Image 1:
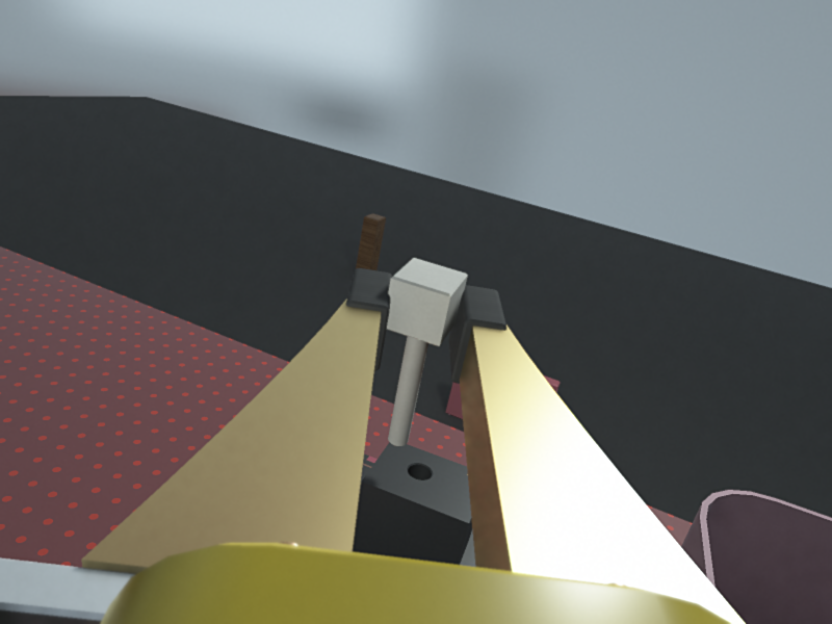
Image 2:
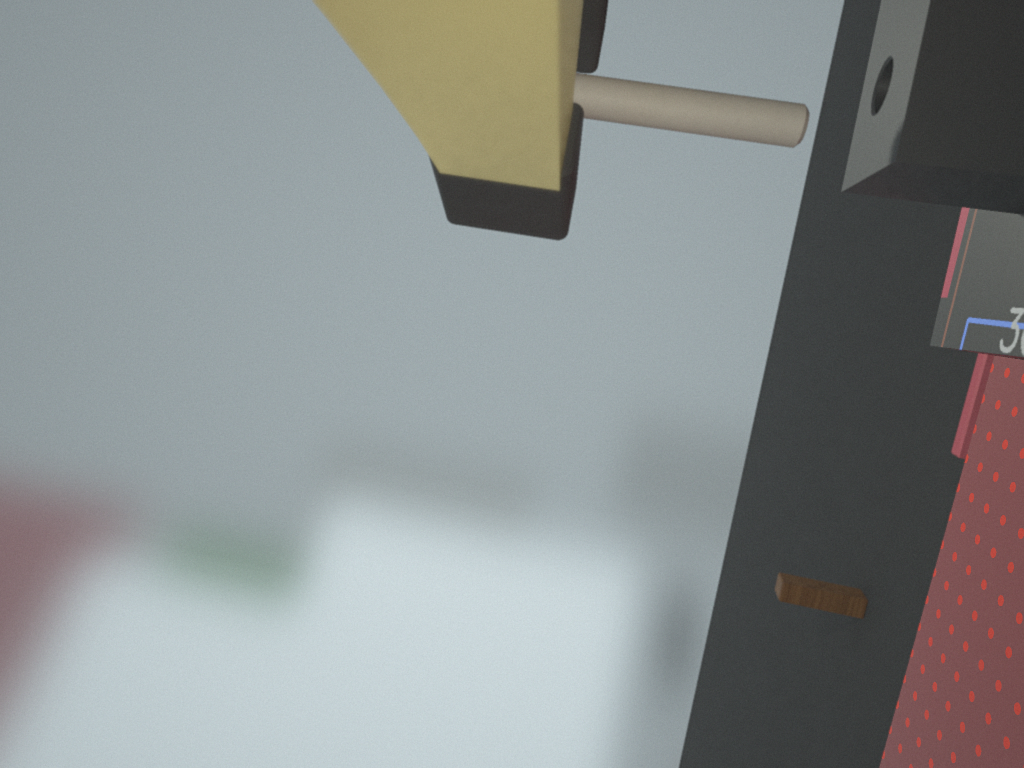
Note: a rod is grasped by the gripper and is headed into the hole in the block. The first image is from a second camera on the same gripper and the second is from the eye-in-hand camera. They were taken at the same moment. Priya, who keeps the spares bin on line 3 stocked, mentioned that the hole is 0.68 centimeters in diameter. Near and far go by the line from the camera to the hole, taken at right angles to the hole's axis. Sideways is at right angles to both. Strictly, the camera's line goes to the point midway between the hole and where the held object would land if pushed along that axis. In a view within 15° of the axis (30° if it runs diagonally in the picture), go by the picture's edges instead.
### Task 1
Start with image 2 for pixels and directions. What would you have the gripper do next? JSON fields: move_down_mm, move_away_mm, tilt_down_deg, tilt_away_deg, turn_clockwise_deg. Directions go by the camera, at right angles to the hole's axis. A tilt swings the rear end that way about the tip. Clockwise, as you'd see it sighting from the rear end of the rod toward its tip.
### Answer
{"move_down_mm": -5.9, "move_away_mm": 5.4, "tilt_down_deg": 2, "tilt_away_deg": 4, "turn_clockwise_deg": 0}
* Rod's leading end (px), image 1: (397, 441)
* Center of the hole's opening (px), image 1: (419, 471)
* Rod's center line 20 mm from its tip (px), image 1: (409, 380)
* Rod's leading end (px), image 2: (803, 126)
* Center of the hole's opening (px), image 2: (881, 86)
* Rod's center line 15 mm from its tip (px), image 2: (688, 110)
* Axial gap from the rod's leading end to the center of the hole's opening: 9.4 mm
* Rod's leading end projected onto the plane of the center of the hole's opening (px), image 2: (878, 135)
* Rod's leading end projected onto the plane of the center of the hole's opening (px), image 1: (391, 469)
